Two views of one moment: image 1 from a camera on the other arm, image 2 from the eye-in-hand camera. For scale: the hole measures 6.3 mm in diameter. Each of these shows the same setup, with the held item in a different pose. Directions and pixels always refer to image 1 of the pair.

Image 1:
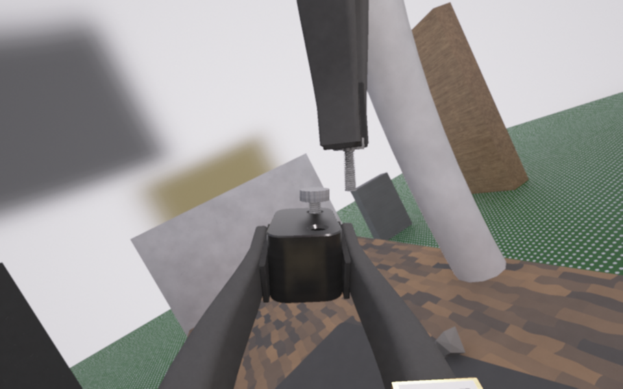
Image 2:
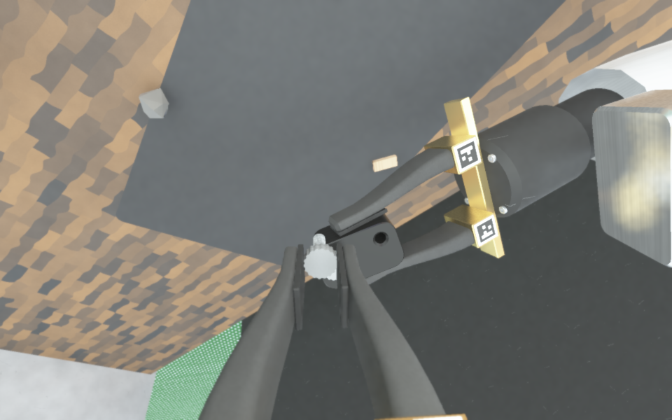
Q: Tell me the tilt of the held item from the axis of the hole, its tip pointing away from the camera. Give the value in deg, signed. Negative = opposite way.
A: -1
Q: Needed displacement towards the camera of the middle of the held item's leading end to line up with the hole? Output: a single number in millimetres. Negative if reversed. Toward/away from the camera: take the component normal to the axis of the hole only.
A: +30.8
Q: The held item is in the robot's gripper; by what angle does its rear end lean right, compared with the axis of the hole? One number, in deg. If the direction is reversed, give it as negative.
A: -2
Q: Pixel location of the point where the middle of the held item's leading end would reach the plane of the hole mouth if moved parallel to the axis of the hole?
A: x=350, y=209

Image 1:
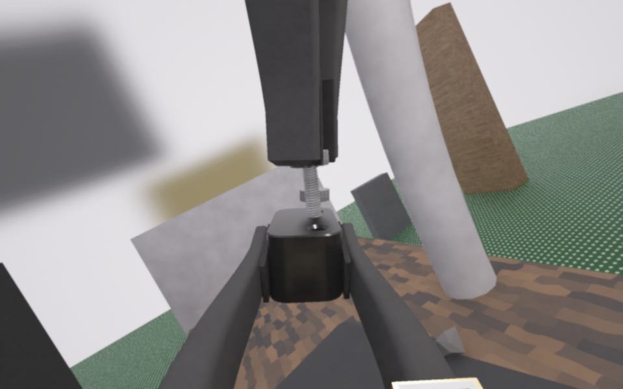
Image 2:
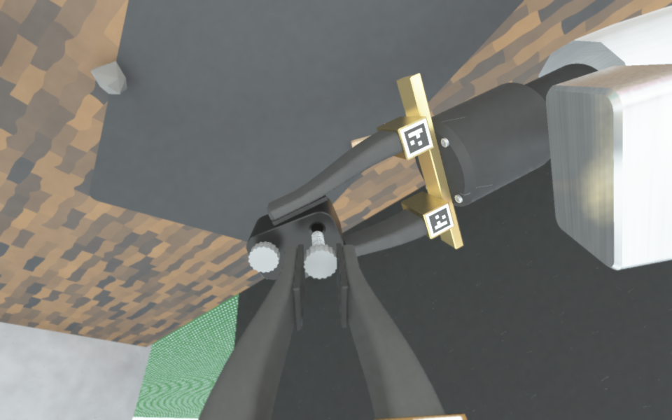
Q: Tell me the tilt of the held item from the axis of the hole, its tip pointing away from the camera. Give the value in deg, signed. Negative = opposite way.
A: +2
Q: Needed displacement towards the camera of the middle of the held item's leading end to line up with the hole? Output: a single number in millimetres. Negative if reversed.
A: +0.4
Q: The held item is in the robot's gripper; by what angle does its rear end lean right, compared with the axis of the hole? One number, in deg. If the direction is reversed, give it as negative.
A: -3
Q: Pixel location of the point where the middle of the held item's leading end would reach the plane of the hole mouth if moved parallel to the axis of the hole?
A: x=314, y=227

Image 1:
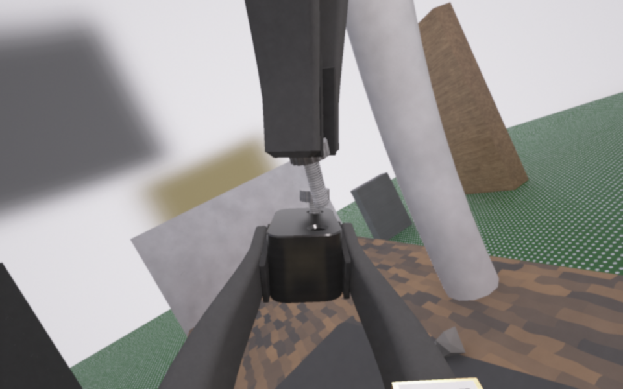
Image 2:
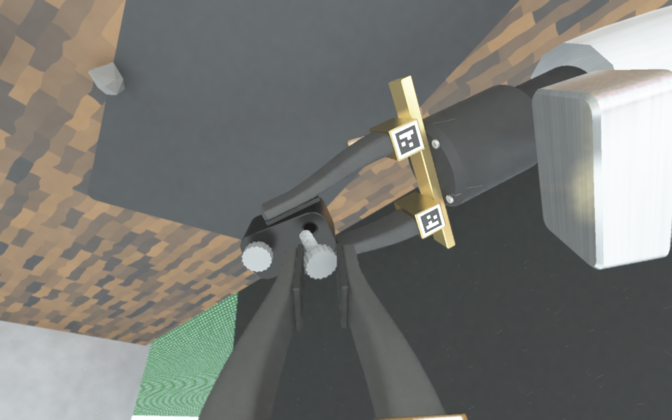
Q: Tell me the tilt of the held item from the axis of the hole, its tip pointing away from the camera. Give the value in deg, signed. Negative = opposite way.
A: +16
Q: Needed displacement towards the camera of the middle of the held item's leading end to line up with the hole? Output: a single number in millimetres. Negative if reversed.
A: +1.5
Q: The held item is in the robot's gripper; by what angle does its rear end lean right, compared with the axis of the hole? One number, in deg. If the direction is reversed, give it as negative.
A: -12
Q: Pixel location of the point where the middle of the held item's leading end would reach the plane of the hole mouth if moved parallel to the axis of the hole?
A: x=322, y=226

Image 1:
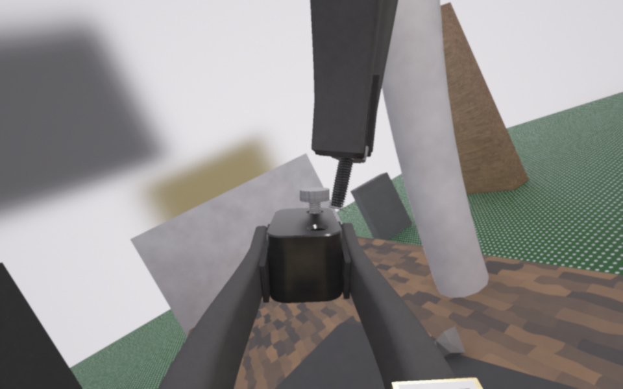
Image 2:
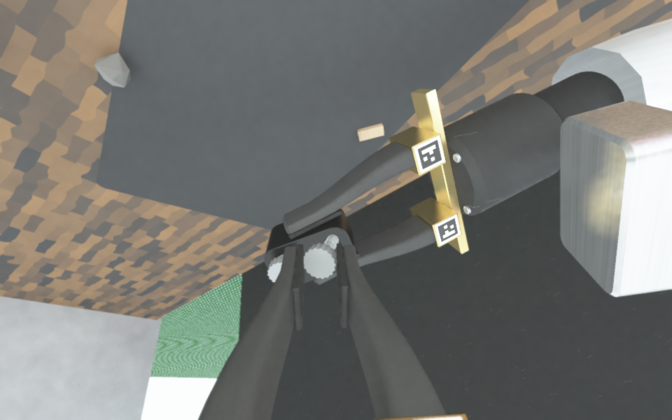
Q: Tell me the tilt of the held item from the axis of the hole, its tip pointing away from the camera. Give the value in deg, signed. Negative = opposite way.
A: -14
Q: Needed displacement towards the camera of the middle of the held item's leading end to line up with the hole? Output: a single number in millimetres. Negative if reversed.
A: -2.3
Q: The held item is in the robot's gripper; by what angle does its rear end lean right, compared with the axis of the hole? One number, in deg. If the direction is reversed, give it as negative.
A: +13
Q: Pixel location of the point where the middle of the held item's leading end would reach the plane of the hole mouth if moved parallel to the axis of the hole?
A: x=336, y=228
